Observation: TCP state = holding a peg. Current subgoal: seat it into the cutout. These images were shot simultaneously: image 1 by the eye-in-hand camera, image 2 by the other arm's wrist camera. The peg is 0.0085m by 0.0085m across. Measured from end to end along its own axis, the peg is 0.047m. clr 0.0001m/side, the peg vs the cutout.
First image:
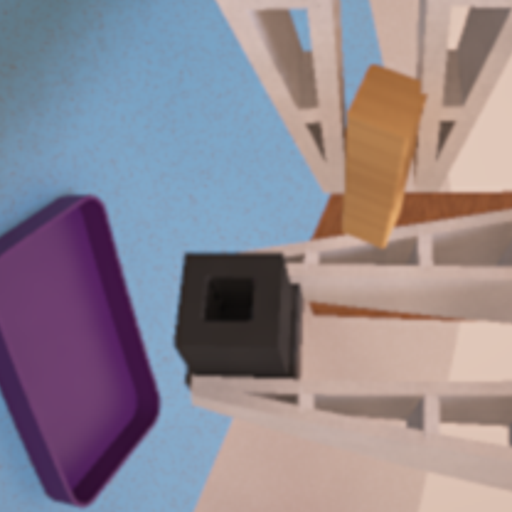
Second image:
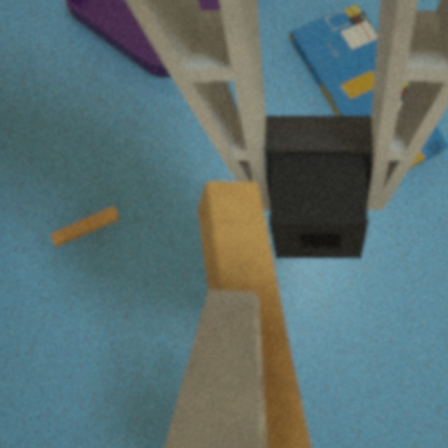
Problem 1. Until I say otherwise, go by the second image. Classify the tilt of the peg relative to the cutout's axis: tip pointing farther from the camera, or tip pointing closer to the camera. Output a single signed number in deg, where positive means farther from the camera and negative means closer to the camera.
5
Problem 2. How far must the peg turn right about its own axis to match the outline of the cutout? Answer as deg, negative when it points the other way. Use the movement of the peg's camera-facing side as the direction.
-22
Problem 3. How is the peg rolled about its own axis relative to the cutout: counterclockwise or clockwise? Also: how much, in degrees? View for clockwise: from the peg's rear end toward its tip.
clockwise, 22°
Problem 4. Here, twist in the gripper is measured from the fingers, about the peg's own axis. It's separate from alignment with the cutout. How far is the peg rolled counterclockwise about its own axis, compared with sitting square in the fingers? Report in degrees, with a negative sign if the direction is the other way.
-22
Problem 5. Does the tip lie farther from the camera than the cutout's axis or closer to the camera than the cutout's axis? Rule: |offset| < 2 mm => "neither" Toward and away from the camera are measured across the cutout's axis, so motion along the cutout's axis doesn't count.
closer
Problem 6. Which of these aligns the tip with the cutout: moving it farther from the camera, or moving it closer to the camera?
farther
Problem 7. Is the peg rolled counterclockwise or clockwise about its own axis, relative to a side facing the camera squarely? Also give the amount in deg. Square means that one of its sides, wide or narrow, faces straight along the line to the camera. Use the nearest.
clockwise, 17°
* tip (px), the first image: [371, 220]
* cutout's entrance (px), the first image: [229, 298]
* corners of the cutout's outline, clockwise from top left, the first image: [207, 276], [254, 276], [251, 320], [202, 320]
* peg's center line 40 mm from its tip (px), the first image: [385, 122]
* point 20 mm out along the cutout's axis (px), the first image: [206, 242]
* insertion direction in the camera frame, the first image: [0.00, 0.55, 0.84]
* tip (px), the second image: [227, 196]
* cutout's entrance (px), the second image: [318, 242]
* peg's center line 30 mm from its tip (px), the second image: [258, 381]
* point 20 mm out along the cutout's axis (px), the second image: [318, 340]
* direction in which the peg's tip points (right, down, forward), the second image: [-0.21, -0.86, 0.46]
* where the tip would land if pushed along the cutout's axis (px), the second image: [228, 183]
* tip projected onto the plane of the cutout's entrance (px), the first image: [371, 226]
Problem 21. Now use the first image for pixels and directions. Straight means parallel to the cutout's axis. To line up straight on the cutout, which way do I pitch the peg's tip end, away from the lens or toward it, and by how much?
Toward the lens, 13°
